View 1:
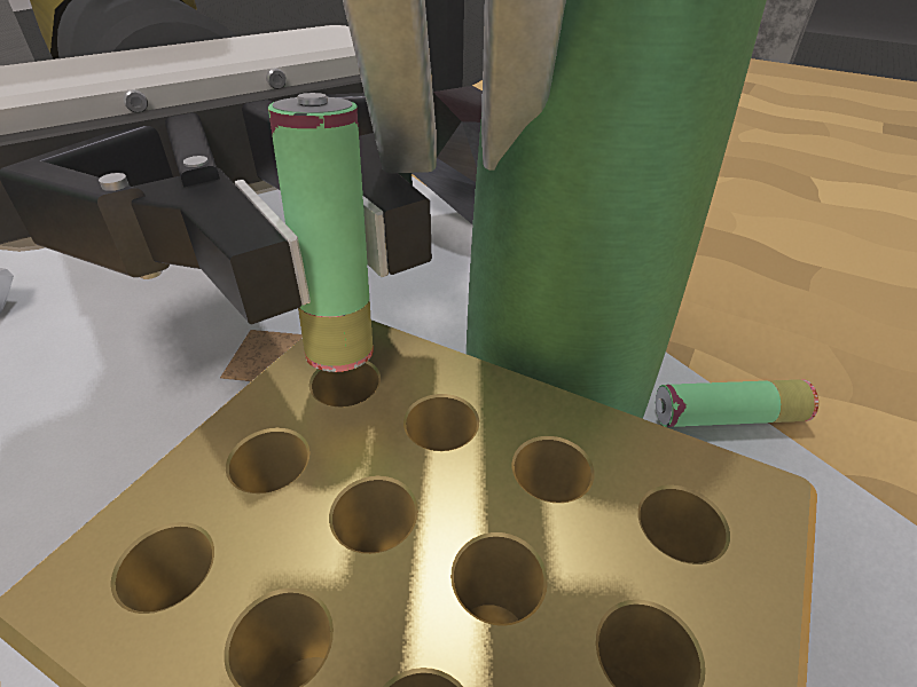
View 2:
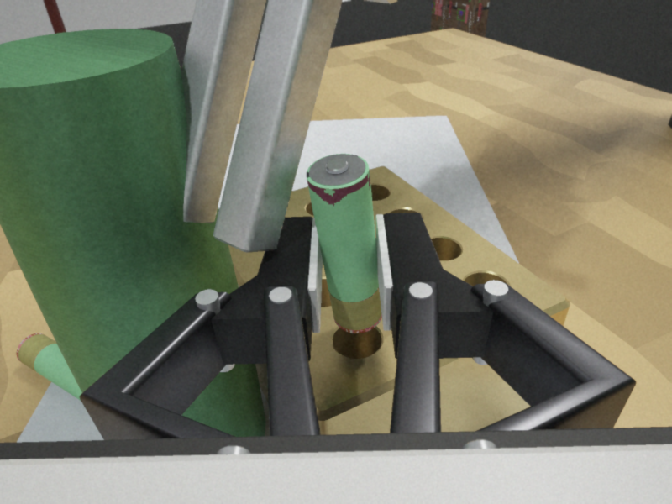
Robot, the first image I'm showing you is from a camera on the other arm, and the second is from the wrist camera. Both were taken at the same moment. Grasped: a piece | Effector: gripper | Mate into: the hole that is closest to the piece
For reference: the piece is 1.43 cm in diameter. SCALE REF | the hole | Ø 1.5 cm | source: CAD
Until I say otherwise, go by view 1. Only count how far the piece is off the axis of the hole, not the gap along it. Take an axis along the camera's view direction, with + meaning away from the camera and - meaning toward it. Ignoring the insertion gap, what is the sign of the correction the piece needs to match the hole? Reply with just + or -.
+
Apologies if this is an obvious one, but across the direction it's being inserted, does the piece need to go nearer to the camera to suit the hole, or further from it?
further
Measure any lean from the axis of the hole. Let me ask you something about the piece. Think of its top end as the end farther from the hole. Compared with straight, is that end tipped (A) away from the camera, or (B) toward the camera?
A
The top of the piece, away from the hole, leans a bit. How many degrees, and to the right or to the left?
2.6° to the right
